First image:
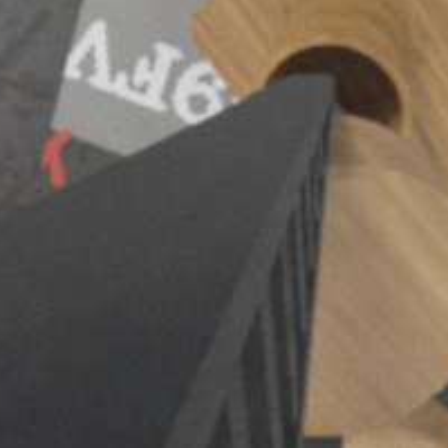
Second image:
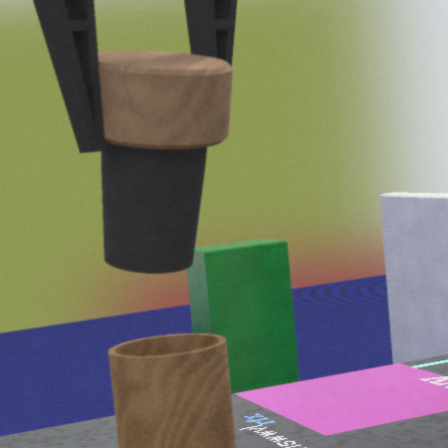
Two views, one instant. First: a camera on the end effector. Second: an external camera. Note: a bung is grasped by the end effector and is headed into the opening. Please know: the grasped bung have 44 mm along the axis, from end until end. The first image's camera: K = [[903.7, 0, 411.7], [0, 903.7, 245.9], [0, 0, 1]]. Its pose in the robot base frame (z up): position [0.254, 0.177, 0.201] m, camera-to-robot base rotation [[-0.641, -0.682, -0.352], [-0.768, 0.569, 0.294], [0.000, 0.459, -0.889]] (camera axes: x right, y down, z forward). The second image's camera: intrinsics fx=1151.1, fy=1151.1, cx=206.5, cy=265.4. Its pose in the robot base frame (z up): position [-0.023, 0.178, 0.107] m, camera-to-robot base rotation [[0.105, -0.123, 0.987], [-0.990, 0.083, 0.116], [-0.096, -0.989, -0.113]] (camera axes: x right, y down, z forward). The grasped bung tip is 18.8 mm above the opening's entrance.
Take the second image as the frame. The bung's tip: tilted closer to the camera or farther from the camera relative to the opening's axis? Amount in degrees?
farther, 11 degrees
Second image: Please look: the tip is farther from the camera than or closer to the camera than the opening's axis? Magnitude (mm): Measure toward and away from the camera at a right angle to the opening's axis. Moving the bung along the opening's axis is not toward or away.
farther, 4.3 mm
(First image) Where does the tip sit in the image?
[286, 151]
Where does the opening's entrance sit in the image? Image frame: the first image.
[330, 115]
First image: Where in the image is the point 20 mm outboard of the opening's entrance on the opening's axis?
[319, 162]
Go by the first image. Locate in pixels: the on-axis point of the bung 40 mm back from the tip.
[333, 293]
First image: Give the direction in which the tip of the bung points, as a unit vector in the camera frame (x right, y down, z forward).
[-0.24, -0.46, 0.86]
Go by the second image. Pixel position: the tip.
[148, 260]
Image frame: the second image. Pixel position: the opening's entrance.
[167, 344]
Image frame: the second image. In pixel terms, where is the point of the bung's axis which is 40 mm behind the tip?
[157, 80]
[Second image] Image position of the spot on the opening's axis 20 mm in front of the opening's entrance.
[158, 255]
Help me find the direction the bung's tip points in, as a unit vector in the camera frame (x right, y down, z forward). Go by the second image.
[-0.06, 0.95, 0.29]
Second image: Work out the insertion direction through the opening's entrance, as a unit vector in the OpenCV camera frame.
[0.10, 0.99, 0.11]
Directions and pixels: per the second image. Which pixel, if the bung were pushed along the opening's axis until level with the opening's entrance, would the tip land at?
[157, 342]
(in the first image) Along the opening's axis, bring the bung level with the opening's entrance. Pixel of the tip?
[301, 108]
